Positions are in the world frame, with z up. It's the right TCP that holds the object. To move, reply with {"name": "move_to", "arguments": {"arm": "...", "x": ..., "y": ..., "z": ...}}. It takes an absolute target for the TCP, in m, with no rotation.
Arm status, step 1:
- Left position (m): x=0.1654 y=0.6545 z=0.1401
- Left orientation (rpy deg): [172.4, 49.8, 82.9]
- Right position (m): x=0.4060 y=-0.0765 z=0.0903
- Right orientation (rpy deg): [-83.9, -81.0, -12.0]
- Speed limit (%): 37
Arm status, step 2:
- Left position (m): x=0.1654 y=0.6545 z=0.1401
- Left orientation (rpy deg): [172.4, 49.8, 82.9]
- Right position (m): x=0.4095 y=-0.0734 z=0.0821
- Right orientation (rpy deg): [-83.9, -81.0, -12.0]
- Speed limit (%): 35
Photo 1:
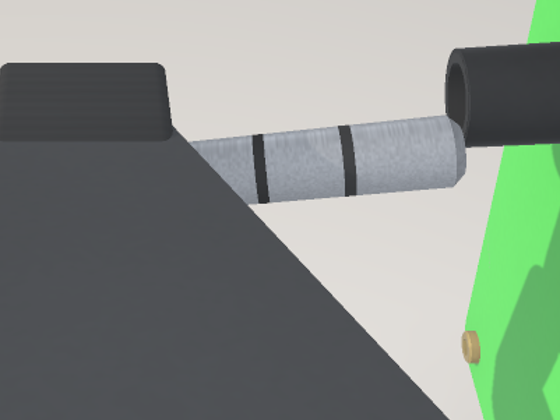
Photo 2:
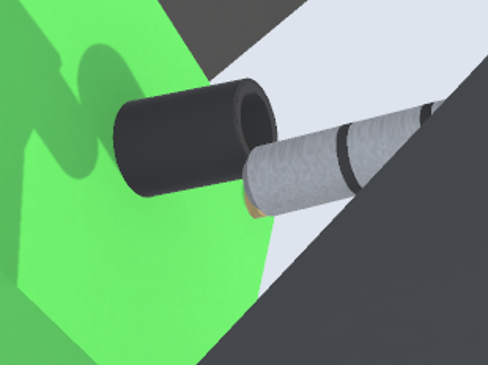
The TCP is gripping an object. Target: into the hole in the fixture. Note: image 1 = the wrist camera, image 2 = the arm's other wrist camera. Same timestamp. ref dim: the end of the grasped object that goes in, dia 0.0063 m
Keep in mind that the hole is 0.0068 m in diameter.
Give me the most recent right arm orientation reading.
[-83.9, -81.0, -12.0]
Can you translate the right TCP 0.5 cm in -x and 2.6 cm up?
{"name": "move_to", "arguments": {"arm": "right", "x": 0.4045, "y": -0.0734, "z": 0.1081}}
